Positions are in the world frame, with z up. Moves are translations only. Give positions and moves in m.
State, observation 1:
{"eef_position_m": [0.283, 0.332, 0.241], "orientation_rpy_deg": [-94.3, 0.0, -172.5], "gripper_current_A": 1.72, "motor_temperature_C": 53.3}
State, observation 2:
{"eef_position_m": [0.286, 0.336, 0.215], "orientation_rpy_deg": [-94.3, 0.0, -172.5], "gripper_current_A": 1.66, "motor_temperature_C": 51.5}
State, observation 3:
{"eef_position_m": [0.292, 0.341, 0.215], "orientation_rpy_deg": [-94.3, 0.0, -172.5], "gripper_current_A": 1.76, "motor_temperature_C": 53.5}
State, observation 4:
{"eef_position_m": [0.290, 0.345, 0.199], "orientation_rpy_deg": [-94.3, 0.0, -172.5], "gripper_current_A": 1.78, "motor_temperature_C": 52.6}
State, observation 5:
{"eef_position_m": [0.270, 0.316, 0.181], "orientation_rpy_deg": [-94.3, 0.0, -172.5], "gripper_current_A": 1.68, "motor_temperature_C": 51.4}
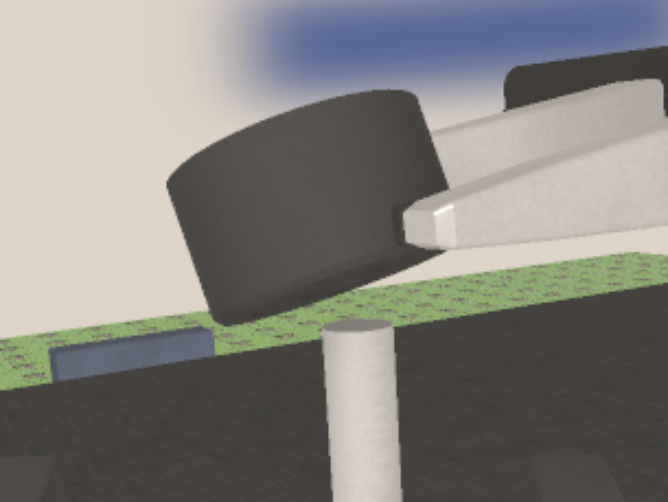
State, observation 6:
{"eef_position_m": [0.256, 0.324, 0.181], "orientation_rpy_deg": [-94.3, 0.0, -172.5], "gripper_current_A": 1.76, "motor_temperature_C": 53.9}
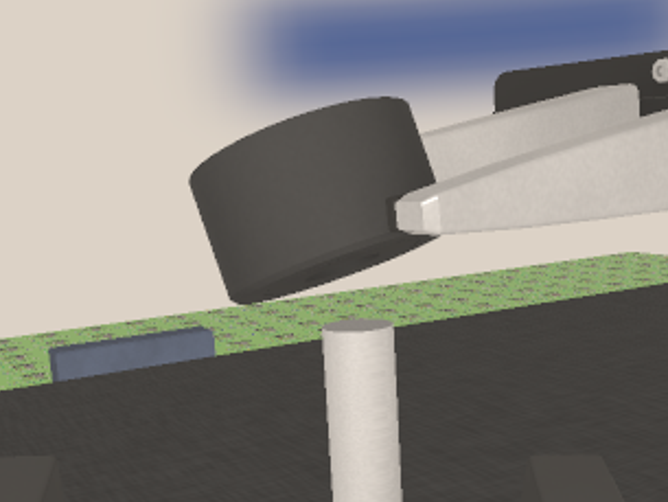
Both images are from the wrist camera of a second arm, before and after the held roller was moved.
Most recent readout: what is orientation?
[-94.3, 0.0, -172.5]
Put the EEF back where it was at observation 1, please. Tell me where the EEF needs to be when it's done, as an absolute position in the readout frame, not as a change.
[0.283, 0.332, 0.241]
